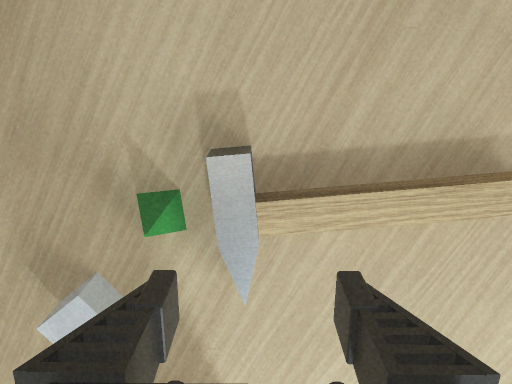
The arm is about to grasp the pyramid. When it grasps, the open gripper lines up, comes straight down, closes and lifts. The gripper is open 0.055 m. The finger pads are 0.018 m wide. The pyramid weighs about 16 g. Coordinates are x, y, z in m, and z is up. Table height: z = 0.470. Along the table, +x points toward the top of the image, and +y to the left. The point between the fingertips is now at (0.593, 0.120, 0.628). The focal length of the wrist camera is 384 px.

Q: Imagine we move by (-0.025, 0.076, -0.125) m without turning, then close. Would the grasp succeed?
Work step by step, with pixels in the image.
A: Open fingertips: (106, 227) and (186, 227)
Their height above the table: 0.034 m
Way in: clear.
The fingers overlap it by 0.011 m from their tips.
Width at the pads: 0.009 m
Once gripped, the pads press on it about 20° from head-on.
Weight: about 16 g
Center of mass: (158, 217), 0.000 m horizontally from the middle of where it's gripped
The pads can hold that.
Answer: Yes.

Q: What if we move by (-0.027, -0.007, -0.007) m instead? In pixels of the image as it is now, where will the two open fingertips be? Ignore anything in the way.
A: (204, 344) and (345, 345)
